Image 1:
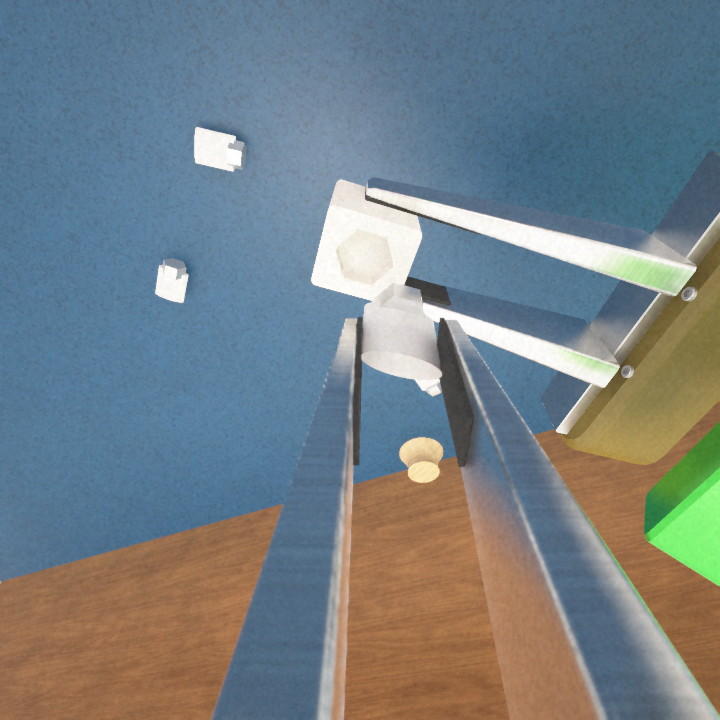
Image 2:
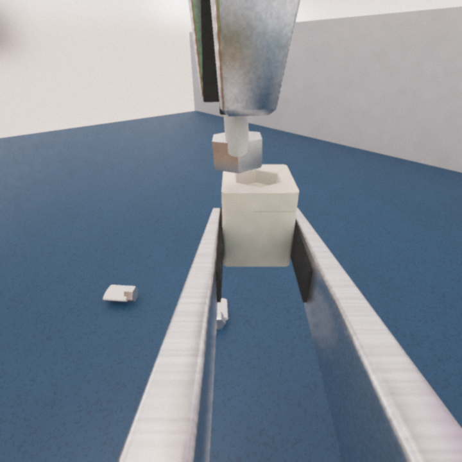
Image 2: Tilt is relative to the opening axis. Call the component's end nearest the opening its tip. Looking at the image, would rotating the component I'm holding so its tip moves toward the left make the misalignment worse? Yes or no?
No
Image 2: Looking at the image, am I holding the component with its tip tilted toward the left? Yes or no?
No
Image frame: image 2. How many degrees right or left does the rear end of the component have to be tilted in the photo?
3° right.
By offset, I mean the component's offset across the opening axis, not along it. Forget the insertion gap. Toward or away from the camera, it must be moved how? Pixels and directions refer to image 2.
Away from the camera
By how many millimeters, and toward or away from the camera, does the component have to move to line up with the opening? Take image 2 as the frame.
14 mm away from the camera.
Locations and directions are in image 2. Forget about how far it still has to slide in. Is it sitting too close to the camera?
Yes
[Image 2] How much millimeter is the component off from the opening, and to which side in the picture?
7 mm to the left
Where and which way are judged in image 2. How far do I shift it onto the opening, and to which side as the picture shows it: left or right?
7 mm to the right
